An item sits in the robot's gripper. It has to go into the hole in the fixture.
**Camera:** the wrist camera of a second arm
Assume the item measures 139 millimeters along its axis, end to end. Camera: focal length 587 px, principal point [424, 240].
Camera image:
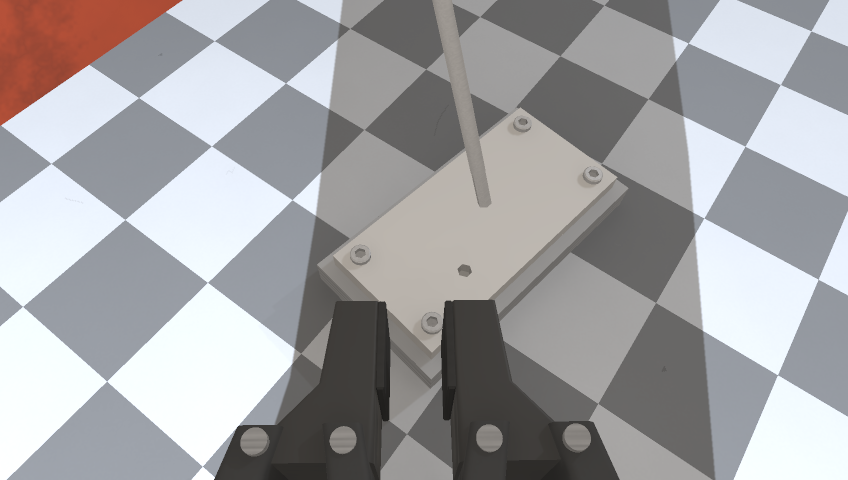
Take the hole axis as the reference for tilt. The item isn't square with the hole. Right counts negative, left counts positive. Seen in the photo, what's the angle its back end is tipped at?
16°
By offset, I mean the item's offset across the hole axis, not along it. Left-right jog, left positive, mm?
1.9 mm
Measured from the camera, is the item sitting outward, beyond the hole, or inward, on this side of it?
Outward
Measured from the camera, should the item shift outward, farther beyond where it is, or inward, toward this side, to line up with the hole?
Inward
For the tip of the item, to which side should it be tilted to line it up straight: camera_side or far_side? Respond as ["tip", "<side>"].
["tip", "far_side"]
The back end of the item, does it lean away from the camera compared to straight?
Yes
